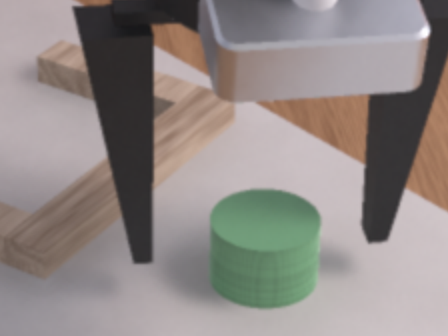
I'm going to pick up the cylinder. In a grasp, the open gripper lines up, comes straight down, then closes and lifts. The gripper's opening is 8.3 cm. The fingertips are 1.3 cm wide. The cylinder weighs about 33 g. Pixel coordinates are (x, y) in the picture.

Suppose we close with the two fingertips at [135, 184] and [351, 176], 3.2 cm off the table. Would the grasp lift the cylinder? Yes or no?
No
